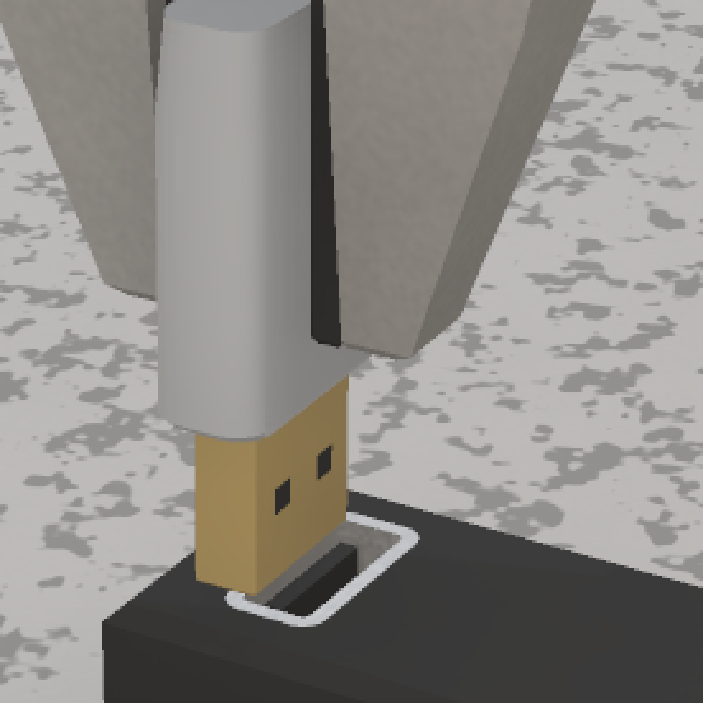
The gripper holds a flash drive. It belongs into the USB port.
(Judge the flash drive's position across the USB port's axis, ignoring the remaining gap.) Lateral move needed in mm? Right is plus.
3 mm

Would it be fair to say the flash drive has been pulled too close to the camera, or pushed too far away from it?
pulled
